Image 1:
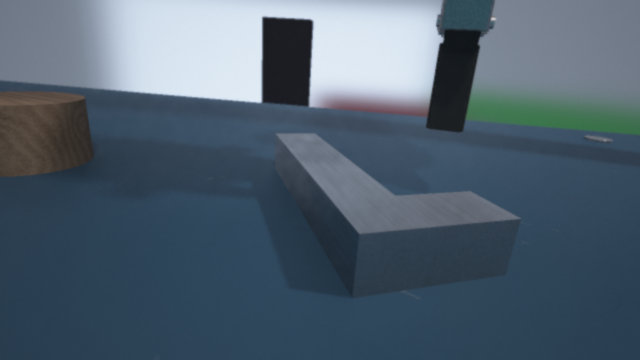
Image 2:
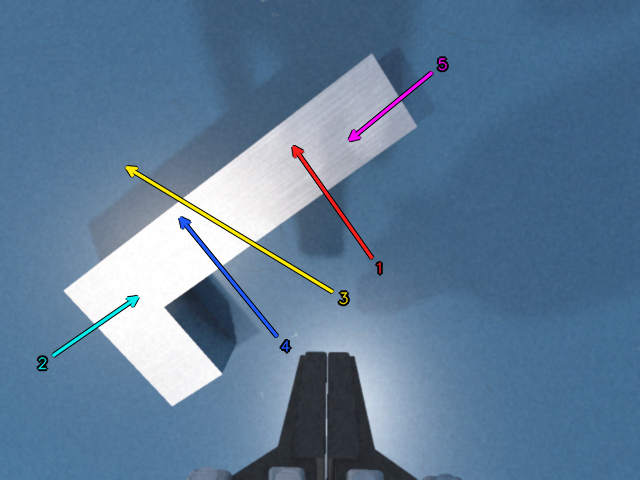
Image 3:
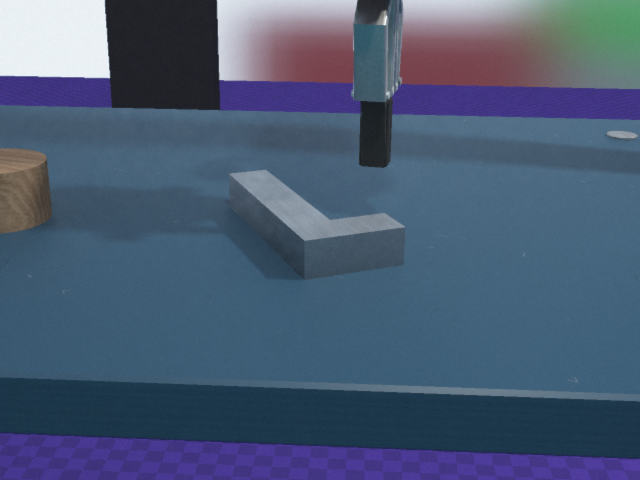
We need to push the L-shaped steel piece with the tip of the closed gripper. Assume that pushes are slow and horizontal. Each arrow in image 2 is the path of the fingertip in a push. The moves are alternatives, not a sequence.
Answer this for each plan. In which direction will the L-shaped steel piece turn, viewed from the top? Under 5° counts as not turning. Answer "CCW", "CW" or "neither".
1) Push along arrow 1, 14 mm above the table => CCW
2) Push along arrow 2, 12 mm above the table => neither
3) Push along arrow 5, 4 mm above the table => neither
